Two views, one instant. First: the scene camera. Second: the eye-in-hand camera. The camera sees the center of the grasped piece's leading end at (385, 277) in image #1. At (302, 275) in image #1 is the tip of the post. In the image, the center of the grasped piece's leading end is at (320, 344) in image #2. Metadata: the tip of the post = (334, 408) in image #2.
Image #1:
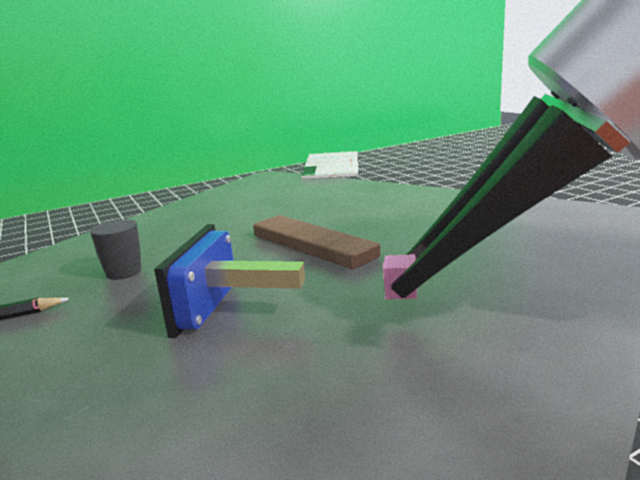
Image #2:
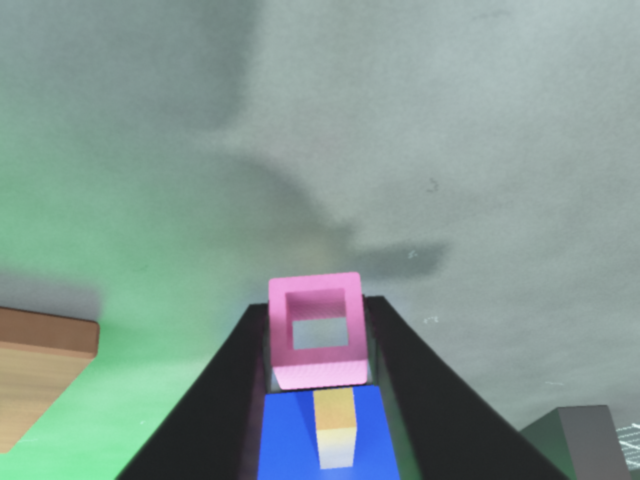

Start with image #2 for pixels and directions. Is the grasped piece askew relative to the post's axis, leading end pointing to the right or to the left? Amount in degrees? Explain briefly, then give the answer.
Leading end at (320, 344)
10 mm back along its center line: (318, 329)
If it were straight, that would be at (319, 326)
The difference has a component of 1.5 px to the left
At about 5.01 px/mm, that's 1.5 / 5.01 = 0.3 mm
Its rear end leans asin(0.3 / 10) = 2° that way, so its leading end points to the right
=> 2° right

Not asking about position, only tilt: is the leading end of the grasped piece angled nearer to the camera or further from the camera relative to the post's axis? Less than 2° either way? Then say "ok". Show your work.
Leading end at (320, 344)
10 mm back along its center line: (318, 329)
If it were straight, that would be at (319, 326)
The difference has a component of 2.3 px nearer to the camera
At about 4.67 px/mm, that's 2.3 / 4.67 = 0.5 mm
Its rear end leans asin(0.5 / 10) = 3° that way, so its leading end points further from the camera
=> Further

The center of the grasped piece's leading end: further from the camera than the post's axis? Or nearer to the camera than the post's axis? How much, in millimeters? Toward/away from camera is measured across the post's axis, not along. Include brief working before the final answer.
Image #2: leading end at (320, 344), post at (334, 408)
Image #1: leading end at (385, 277), post at (302, 275)
Let g be the gap along the axis, d the offset away from image #2's camera, and s the offset to the right in image #2
s ≈ -2.8 mm
In image #2 it looks 13.2 mm out along the axis: 0.27 g + 0.96 d + 0.03 s = 13.2
In image #1 it looks 44.0 mm out along the axis: 0.97 g + 0.09 d - 0.23 s = 44.0
Solving: g = 44.6 mm, d = 1.3 mm
=> 1.3 mm further
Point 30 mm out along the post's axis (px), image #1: (356, 276)
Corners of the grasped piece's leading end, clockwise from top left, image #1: (384, 255), (387, 285), (385, 300), (382, 268)
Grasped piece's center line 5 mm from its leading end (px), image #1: (394, 276)
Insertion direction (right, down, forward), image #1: [-0.98, 0.00, 0.21]
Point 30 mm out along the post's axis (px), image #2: (334, 373)
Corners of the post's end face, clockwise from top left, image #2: (313, 390), (352, 387), (356, 427), (316, 430)
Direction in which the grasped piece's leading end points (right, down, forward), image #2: [0.05, 0.46, 0.88]
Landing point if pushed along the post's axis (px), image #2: (324, 404)
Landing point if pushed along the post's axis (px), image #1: (303, 275)
